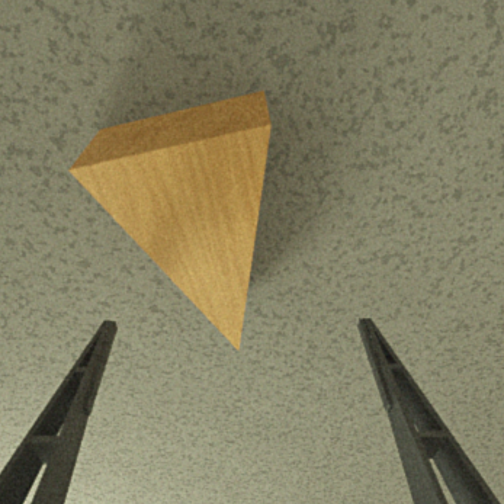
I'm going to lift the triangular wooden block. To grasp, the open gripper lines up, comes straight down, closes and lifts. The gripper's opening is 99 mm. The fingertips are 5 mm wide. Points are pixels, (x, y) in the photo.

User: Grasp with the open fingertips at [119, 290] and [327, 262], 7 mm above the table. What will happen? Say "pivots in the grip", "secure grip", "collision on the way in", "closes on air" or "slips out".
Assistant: secure grip
